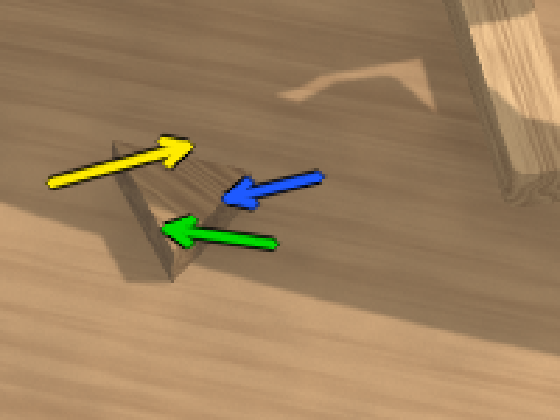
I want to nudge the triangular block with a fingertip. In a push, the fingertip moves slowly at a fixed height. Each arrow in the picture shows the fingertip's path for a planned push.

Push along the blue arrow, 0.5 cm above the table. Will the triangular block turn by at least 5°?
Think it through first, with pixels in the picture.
The push goes from [318, 176] to [228, 198].
In the picture, it goes mostly left.
The center of mass is at [178, 203]. Projected to the push's height, it's at [177, 211].
The push's line passes through the center of mass.
Pushing left, through the center of mass, slides it with almost no turn.
Answer: No
